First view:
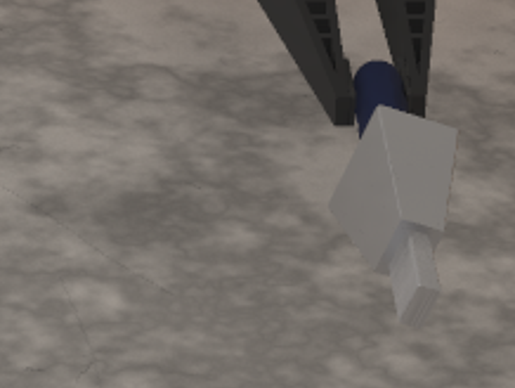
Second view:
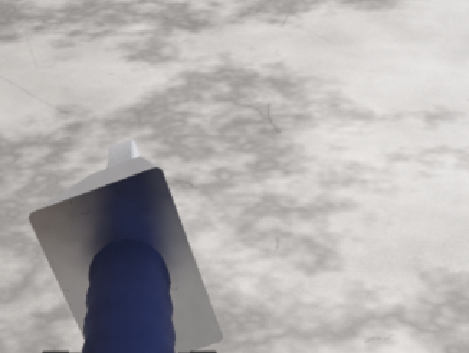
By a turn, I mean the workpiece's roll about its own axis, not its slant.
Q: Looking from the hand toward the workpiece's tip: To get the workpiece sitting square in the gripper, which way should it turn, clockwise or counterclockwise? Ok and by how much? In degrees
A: clockwise, 21°

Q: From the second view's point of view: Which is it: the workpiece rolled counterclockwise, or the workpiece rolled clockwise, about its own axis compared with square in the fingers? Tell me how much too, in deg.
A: counterclockwise, 21°

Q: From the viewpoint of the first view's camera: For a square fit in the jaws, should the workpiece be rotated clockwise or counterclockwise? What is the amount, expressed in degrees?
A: counterclockwise, 21°
